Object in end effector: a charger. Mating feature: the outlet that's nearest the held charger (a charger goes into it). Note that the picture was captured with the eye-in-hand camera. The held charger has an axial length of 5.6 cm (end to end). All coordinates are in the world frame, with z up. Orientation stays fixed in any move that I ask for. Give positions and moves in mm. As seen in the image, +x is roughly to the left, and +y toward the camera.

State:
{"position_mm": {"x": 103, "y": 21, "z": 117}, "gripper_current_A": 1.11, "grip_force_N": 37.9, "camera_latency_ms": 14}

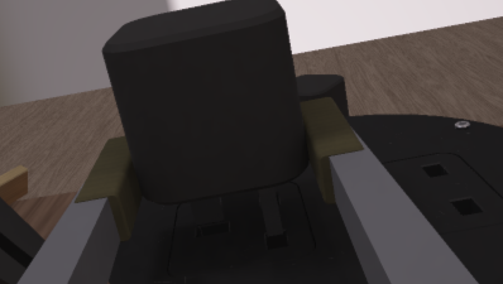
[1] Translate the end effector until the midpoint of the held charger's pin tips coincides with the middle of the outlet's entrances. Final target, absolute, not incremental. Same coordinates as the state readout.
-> {"x": 103, "y": 21, "z": 114}
